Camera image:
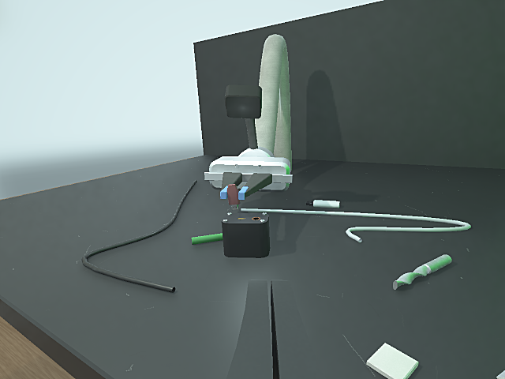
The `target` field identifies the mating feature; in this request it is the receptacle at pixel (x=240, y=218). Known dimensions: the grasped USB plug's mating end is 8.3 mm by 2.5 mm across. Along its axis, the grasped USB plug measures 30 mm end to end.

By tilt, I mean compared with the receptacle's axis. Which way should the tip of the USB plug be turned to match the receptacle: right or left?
Left
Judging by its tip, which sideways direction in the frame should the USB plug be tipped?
Left
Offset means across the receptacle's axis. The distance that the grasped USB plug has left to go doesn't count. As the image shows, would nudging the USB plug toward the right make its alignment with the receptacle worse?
No
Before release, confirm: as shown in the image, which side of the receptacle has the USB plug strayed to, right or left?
Left
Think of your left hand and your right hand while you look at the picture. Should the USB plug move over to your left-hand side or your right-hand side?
It should move over to the right-hand side.
